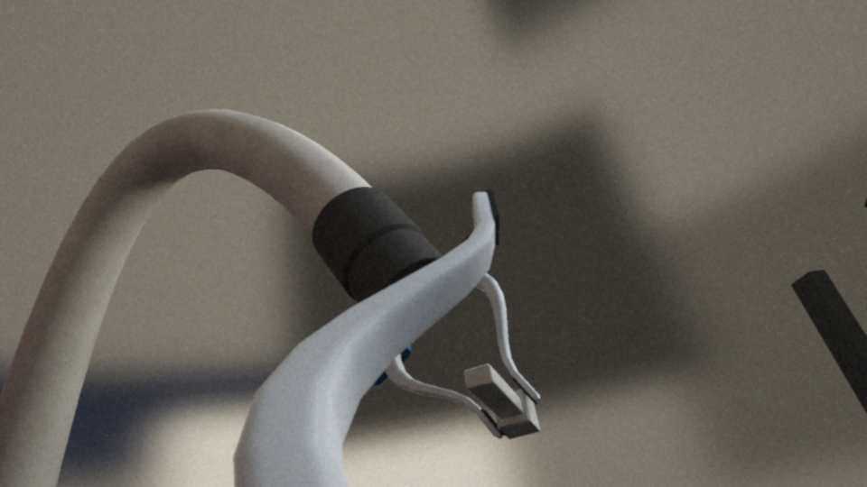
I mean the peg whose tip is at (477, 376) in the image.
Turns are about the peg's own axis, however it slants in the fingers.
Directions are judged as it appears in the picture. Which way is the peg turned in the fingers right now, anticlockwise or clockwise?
clockwise

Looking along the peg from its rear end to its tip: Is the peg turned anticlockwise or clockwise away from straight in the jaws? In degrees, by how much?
28 deg anticlockwise

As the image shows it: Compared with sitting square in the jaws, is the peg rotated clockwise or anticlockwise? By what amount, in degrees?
28 deg clockwise

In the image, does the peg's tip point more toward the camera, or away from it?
toward
